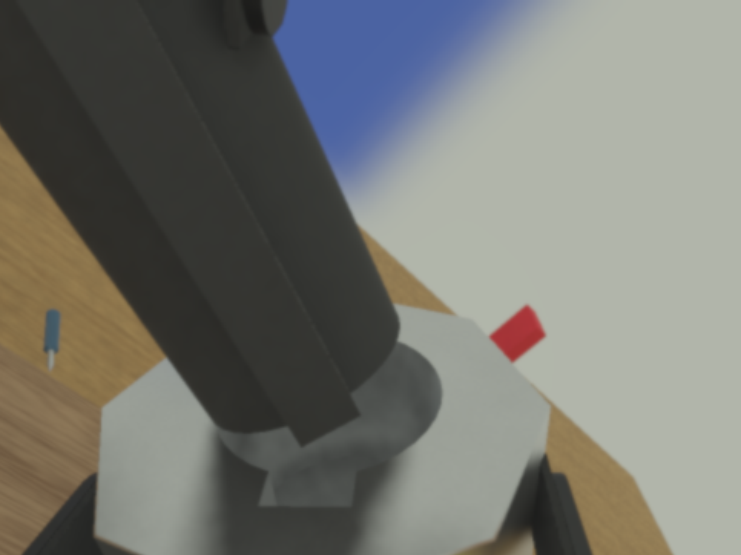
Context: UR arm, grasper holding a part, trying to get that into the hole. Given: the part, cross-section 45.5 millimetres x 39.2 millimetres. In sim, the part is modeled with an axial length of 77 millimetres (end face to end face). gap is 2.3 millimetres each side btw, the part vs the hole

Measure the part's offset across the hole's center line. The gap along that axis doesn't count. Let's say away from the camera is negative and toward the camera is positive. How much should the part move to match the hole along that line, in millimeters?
+0.8 mm
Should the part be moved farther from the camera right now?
No
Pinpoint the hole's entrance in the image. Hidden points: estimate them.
(329, 393)
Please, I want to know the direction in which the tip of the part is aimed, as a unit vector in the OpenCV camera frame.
[0.37, 0.77, 0.51]
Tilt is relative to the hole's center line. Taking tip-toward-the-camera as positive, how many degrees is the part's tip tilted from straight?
6 degrees
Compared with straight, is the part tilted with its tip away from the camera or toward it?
It's tilted with its tip toward the camera.
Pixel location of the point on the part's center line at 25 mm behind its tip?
(234, 241)
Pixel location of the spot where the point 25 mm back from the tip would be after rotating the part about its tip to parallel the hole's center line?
(280, 233)
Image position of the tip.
(302, 359)
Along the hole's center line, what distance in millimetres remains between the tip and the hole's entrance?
8.4 mm
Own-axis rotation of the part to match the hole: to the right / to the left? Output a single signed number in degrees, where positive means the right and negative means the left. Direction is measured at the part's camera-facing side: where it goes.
-22
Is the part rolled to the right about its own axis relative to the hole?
yes
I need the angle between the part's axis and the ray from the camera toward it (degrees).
63°
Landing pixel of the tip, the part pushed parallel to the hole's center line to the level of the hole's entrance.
(308, 394)
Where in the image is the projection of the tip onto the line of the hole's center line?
(323, 358)
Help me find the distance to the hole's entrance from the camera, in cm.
12.0 cm
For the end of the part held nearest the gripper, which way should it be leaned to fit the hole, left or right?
right
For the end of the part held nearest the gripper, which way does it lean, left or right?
left
